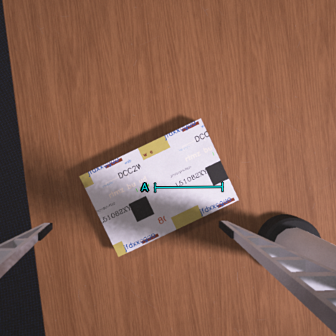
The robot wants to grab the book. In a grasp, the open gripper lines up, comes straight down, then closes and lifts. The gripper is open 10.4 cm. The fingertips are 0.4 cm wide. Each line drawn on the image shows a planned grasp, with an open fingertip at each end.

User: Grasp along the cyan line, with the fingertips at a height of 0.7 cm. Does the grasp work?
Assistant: No
